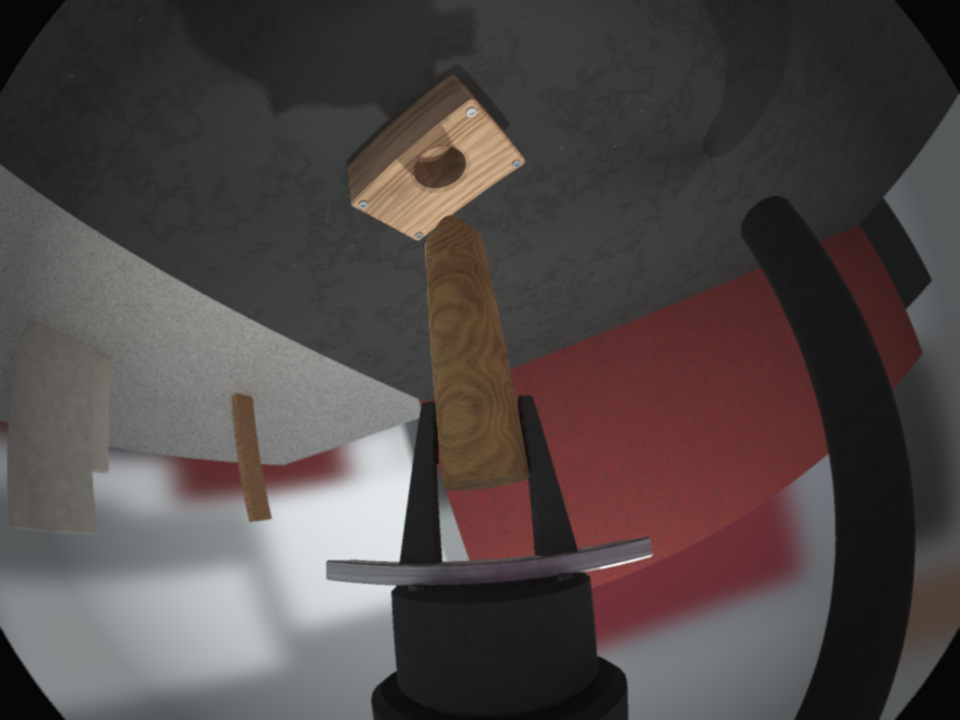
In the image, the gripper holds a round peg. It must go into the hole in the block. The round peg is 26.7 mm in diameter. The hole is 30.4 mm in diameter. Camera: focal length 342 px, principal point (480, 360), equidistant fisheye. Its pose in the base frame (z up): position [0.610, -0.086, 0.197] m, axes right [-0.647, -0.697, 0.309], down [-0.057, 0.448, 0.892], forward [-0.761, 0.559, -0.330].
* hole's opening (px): (441, 170)
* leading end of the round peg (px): (451, 224)
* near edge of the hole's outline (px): (433, 150)
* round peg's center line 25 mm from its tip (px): (456, 260)
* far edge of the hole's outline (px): (448, 187)
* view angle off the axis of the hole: 39°
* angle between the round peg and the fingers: 5°
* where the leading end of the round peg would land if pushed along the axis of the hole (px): (431, 174)

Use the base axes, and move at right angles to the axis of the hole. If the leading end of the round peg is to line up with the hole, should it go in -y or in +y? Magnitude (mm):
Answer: 5.2 mm -y

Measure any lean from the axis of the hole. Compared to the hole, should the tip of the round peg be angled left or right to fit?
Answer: Left.

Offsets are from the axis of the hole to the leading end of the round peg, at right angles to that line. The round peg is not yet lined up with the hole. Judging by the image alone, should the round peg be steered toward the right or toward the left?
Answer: Toward the right

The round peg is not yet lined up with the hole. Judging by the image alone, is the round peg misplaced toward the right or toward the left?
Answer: Toward the left

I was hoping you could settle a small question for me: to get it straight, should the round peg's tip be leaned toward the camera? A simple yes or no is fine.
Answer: Yes

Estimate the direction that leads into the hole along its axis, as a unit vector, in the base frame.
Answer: [0.00, 0.00, -1.00]

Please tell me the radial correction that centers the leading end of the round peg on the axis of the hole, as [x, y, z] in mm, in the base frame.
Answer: [-2.9, -5.2, 0.0]

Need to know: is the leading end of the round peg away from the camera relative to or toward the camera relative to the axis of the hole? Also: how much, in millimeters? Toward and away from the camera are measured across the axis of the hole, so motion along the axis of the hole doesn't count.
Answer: 0.2 mm away

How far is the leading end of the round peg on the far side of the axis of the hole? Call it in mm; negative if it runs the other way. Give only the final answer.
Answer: +0.2

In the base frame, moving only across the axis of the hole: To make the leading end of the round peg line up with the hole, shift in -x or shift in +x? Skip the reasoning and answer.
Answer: -x
